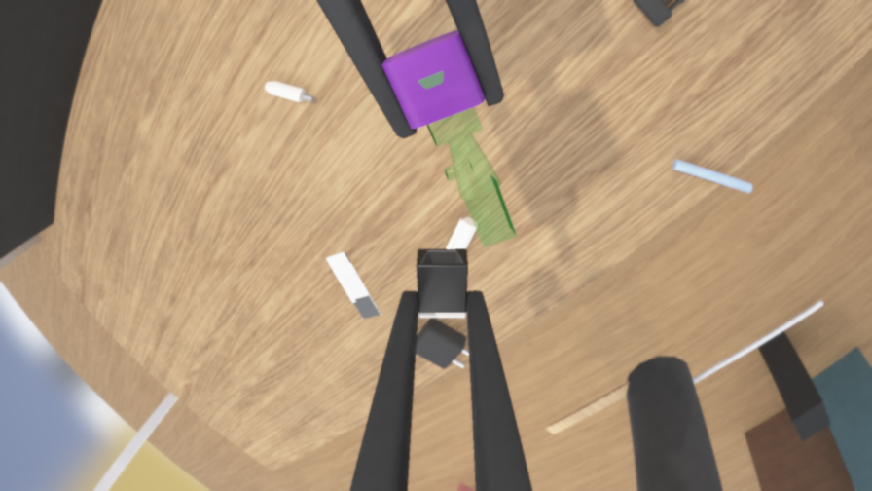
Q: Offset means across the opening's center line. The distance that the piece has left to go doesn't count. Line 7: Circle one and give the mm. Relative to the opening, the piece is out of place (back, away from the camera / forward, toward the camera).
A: Back, away from the camera, 8.1 mm
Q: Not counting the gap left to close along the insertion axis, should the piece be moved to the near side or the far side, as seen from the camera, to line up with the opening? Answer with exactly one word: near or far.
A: near
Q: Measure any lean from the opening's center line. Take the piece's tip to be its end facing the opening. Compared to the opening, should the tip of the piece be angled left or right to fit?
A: Left.
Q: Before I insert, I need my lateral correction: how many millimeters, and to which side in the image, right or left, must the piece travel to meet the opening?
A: 19.2 mm, left
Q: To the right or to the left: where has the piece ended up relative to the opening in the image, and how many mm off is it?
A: To the right, 19.2 mm
